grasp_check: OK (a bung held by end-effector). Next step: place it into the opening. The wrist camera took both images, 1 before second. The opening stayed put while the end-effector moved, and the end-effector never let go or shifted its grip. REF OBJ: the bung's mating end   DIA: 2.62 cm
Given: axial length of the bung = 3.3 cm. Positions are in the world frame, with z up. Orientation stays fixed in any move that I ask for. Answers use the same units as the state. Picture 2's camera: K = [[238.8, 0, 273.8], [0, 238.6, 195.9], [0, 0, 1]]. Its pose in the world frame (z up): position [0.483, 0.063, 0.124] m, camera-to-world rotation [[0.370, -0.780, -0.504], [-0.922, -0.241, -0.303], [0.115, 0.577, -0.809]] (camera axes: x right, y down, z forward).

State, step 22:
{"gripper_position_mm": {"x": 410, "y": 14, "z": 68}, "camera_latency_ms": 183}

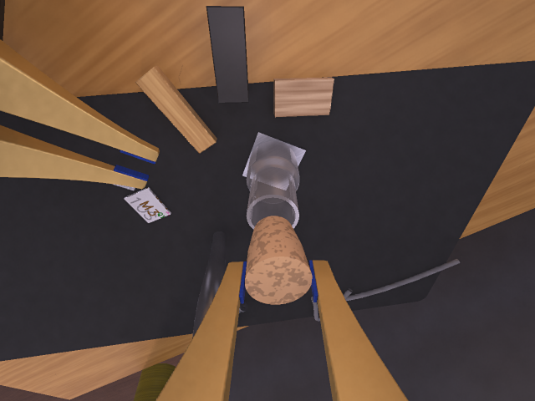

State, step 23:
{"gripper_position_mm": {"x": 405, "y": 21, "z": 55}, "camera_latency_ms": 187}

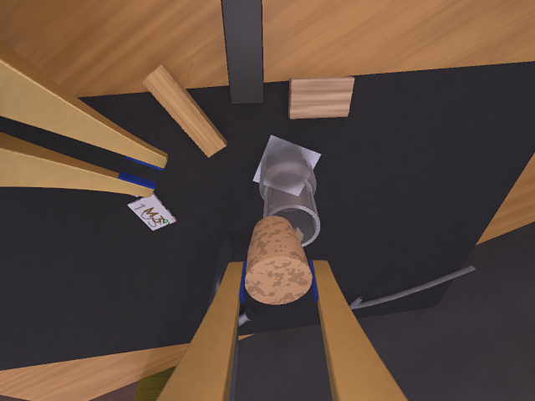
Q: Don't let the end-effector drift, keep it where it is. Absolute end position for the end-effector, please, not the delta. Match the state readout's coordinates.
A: {"x": 405, "y": 21, "z": 55}
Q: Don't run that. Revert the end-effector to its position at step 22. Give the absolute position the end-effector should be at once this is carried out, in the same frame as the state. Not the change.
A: {"x": 410, "y": 14, "z": 68}
